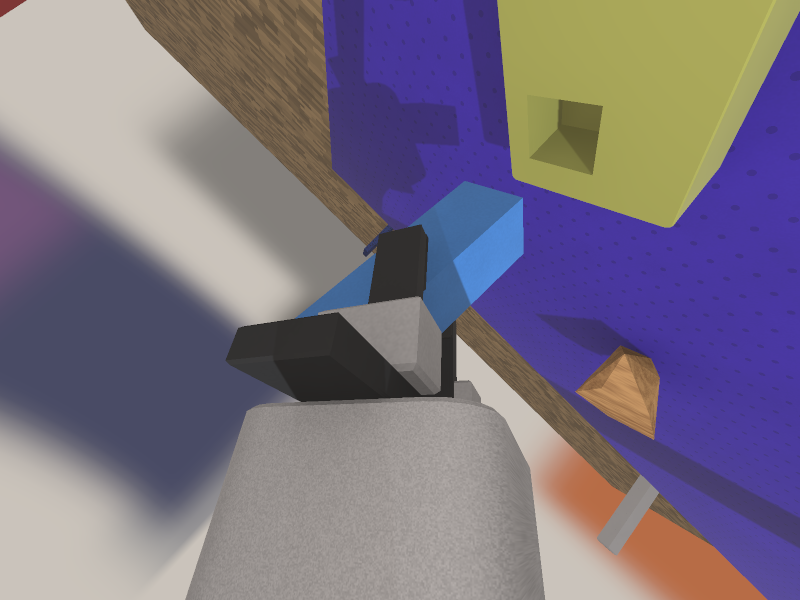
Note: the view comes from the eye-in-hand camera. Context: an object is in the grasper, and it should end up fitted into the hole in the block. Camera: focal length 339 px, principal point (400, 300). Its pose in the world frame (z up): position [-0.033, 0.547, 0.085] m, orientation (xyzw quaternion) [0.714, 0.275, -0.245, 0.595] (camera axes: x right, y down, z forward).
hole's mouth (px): (560, 135)
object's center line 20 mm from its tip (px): (457, 250)
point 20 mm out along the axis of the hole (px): (524, 173)
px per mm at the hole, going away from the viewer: 2.4
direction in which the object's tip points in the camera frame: [0.72, -0.64, 0.29]
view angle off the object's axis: 53 degrees
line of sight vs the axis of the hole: 46 degrees
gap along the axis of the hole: 34.0 mm
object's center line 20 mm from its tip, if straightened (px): (458, 255)
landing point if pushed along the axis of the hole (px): (554, 153)
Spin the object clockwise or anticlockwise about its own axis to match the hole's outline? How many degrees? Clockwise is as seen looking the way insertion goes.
4 degrees clockwise
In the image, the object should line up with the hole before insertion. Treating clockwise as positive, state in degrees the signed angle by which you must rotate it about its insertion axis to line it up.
+4°
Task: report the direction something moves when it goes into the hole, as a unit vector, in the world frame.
[0.00, 0.00, -1.00]
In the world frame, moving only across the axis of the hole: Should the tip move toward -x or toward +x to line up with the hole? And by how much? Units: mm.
2.8 mm -x
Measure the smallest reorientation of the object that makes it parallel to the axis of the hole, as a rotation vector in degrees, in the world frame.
[7, 5, 0]
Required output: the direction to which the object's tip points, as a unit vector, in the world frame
[0.08, -0.12, -0.99]
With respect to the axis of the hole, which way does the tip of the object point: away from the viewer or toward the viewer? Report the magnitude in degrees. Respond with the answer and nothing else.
7 degrees away
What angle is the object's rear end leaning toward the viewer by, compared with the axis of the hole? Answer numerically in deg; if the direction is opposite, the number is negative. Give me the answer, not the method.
7
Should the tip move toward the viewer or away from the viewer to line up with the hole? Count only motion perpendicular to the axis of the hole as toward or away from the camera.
toward
